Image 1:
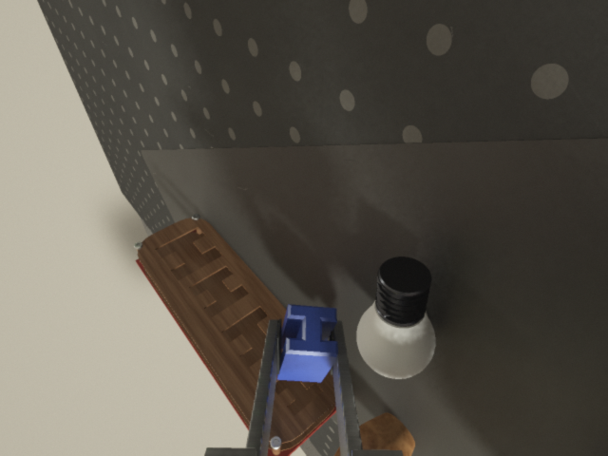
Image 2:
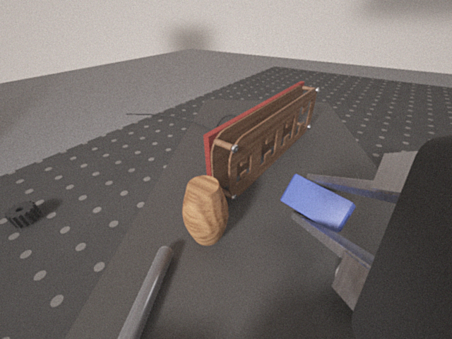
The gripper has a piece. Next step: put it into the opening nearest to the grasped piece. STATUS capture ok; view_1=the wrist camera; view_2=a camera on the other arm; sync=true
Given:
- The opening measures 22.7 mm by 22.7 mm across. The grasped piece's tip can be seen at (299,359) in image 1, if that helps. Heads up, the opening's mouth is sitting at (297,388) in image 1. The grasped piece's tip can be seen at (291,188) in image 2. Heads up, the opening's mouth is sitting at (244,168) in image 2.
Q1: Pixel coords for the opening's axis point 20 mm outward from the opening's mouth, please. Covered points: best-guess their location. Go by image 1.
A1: (298,376)
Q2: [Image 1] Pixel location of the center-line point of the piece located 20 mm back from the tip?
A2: (305,346)
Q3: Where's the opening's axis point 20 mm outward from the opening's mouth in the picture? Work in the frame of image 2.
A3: (264,176)
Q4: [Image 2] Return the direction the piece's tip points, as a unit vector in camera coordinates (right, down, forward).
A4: [-0.70, -0.43, 0.57]
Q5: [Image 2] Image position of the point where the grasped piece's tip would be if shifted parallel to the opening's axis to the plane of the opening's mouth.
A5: (244,168)
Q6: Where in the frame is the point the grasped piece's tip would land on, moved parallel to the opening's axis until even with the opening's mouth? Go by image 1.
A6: (297,388)
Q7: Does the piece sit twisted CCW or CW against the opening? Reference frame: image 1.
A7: It sits twisted 41° CW.
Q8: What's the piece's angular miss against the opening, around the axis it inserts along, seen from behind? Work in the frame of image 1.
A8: 41 degrees clockwise
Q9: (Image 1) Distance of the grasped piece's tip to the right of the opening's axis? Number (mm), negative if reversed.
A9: 0
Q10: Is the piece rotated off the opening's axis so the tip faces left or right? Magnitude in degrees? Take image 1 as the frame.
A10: 6° left
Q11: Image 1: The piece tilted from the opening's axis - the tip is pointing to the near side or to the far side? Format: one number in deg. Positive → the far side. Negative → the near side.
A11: +5
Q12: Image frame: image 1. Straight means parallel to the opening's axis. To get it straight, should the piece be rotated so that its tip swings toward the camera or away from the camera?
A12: Toward the camera
